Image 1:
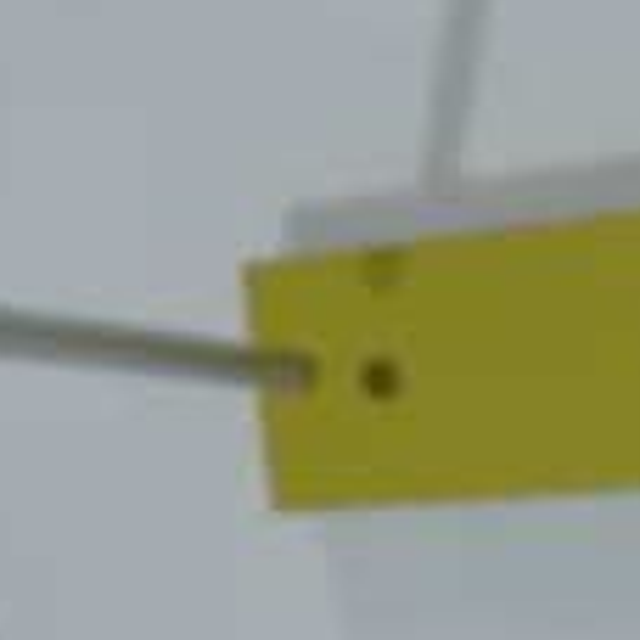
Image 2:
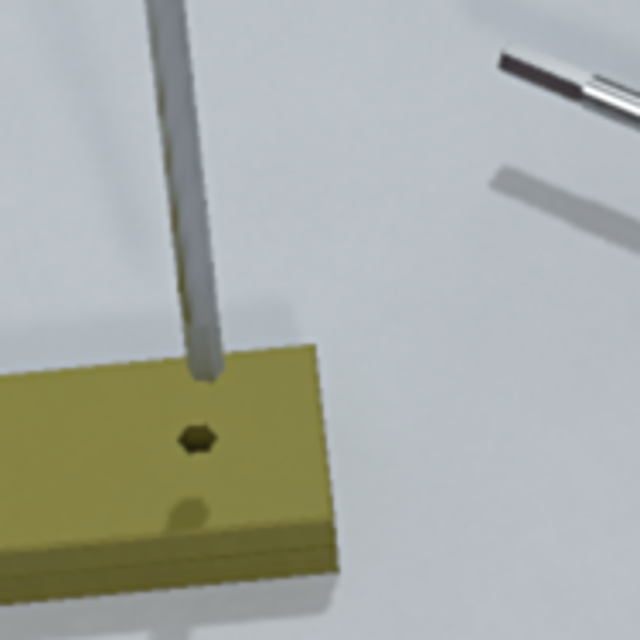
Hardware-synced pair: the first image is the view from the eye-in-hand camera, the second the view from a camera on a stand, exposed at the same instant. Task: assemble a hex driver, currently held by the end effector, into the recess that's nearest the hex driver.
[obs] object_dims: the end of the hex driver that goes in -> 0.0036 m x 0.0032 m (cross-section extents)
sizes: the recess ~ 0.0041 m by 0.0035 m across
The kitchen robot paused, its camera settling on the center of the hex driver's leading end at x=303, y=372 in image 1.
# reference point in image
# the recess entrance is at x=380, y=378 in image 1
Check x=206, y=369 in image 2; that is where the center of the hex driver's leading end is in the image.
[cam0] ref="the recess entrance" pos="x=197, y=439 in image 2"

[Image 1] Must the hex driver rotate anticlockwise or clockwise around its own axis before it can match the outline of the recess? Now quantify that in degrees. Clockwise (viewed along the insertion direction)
Can't tell exactly from this view: probably between 6° clockwise and 22° anticlockwise. A closer look or another angle would help.
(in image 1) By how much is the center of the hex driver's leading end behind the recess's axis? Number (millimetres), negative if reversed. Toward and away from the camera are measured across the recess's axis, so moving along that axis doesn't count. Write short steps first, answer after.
Image 1: tip at x=303, y=372, recess at x=380, y=378
Image 2: tip at x=206, y=369, recess at x=197, y=439
Let g be the gap along the axis, d the offset away from image 1's camera, and s the offset downward in image 1
s ≈ -1.6 mm
In image 1 it looks 6.1 mm out along the axis: 0.41 g + 0.91 d + 0.01 s = 6.1
In image 2 it looks 6.5 mm out along the axis: 0.65 g + 0.04 d + 0.76 s = 6.5
Solving: g = 11.8 mm, d = 1.4 mm
Final answer: 1.4
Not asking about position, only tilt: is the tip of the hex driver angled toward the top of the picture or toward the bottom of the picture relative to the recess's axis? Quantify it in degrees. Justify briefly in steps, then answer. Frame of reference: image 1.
Tip at x=303, y=372
30 mm back along its center line: x=121, y=348
If it were straight, that would be at x=124, y=401
The difference has a component of 52.9 px toward the top of the picture
At about 13.63 px/mm, that's 52.9 / 13.63 = 3.9 mm
Its back end leans asin(3.9 / 30) = 7° that way, so its tip points toward the bottom of the picture
Final answer: Down, 7°
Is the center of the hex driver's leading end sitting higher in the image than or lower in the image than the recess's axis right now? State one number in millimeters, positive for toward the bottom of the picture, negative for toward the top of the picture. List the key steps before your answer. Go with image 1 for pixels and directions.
Tip at x=303, y=372, recess at x=380, y=378
Gap along the axis ≈ 11.7 mm
Pushed straight in, it lands at x=362, y=363
Its miss has a component of 18.2 px toward the top of the picture
Scale that way ≈ 11.49 px/mm
Offset = 18.2 / 11.49 = 1.6 mm
Final answer: -1.6
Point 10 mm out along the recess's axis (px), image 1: x=331, y=387
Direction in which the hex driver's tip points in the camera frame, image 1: [0.59, 0.12, 0.80]
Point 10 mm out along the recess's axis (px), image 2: x=190, y=371
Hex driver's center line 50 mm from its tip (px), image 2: x=171, y=59
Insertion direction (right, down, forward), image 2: [0.08, 0.69, 0.72]
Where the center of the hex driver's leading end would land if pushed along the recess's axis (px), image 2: x=214, y=449
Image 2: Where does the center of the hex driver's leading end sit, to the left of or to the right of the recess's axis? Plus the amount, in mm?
Right, 1.5 mm
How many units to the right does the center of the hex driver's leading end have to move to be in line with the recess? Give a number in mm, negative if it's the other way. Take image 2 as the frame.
-1.5
